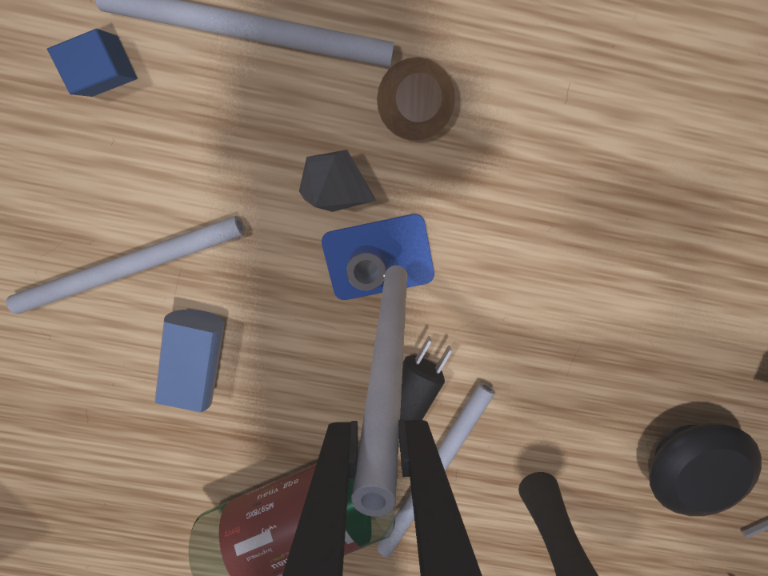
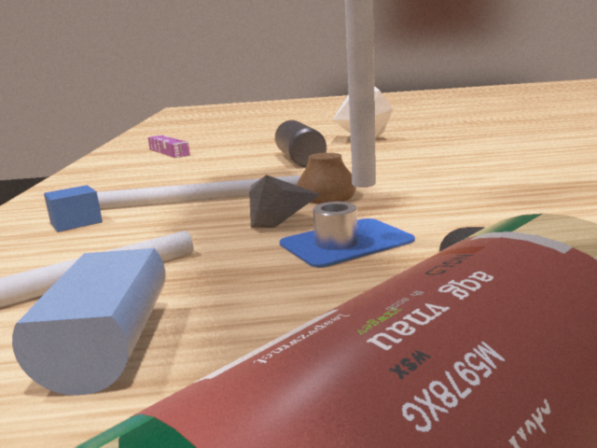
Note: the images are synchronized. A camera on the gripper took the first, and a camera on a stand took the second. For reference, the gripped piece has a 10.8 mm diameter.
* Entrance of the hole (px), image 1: [366, 272]
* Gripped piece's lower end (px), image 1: [396, 275]
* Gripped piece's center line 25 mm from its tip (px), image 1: [393, 298]
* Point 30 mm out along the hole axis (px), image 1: [364, 290]
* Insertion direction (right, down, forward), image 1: [0.00, -0.31, 0.95]
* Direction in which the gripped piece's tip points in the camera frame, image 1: [0.06, -0.43, 0.90]
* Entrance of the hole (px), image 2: [334, 207]
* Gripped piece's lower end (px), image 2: [364, 183]
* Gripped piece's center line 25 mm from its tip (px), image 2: [362, 129]
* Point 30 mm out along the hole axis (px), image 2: [332, 141]
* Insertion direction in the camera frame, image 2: [0.06, 0.95, 0.32]
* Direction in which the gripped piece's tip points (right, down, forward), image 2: [0.09, 0.89, 0.45]
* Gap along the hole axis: 9.4 mm
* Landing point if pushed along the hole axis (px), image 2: [364, 202]
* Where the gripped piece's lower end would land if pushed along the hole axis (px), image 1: [395, 270]
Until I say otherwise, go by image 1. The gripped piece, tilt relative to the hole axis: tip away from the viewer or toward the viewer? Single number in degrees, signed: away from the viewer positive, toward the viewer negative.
-8
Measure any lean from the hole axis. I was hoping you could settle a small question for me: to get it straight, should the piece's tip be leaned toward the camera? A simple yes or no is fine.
No
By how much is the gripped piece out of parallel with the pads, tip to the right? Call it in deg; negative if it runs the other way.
+5
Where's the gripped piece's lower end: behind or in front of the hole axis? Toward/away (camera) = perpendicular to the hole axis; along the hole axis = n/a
In front
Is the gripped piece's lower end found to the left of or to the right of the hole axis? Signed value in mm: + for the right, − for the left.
+14.9
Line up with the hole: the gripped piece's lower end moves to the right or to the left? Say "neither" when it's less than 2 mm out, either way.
Left
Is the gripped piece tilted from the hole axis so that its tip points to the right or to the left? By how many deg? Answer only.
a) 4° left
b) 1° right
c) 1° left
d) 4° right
d
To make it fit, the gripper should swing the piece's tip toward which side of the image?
Left
